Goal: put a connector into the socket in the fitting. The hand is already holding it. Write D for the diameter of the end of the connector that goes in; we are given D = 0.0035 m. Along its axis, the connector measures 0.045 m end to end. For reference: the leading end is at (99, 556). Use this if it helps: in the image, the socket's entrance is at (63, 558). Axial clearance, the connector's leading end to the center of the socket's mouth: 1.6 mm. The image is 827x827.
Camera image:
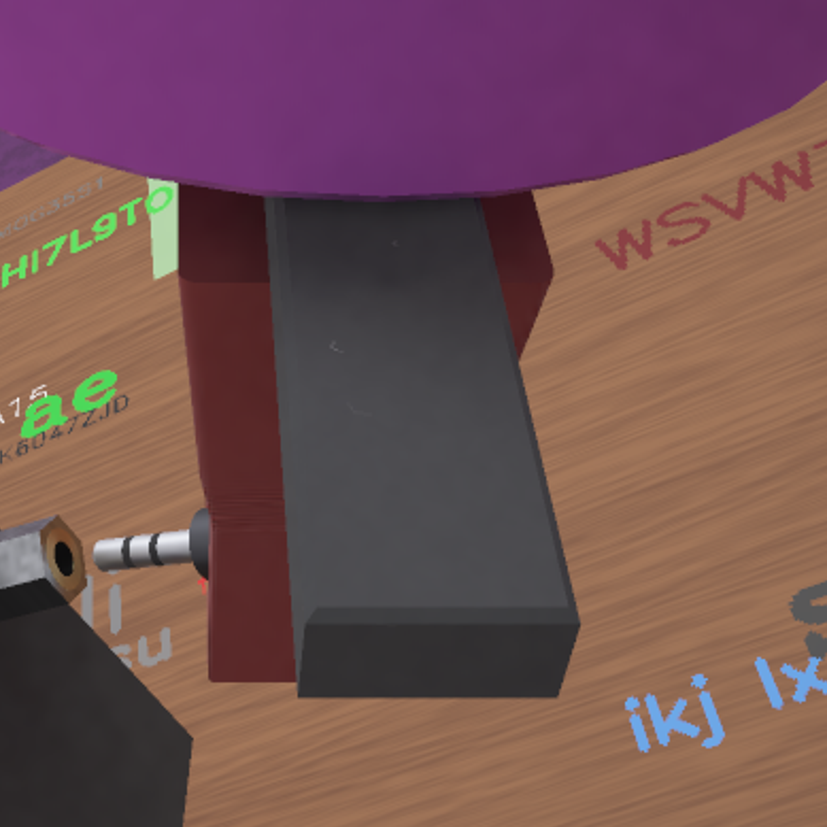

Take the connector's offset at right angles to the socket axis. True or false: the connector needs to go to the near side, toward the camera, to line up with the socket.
True
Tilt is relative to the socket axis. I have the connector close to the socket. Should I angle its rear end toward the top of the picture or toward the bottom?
Top
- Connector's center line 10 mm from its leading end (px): (175, 547)
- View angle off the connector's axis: 55 degrees
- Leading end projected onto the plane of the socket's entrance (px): (86, 559)
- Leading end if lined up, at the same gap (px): (76, 555)
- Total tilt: 10 degrees
